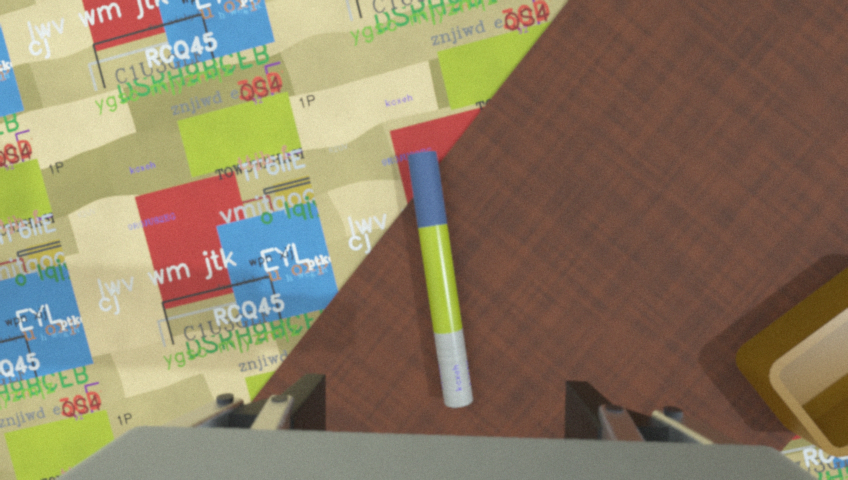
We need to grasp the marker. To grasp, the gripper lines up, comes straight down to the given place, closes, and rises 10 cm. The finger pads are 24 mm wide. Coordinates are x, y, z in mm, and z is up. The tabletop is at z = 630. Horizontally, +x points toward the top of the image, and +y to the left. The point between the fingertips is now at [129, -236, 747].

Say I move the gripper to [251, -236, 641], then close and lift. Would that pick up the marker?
No

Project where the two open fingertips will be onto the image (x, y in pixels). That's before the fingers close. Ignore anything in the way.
[372, 112] and [517, 112]
